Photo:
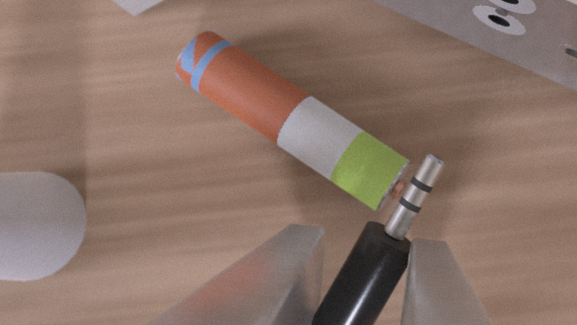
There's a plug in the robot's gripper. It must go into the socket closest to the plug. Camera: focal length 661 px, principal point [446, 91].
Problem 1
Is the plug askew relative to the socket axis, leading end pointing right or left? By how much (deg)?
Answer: 5° right
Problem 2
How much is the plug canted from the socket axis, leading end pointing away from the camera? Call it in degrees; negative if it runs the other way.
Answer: -14
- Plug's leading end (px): [437, 157]
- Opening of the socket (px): [499, 20]
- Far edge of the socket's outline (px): [497, 24]
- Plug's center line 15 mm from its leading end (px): [388, 242]
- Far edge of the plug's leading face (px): [437, 156]
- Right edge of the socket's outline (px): [510, 25]
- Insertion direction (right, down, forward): [0.41, -0.89, 0.20]
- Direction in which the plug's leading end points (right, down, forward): [0.50, -0.87, -0.04]
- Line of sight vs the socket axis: 71°
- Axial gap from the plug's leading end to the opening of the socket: 23.7 mm
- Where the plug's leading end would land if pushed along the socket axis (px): [499, 20]
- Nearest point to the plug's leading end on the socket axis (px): [437, 157]
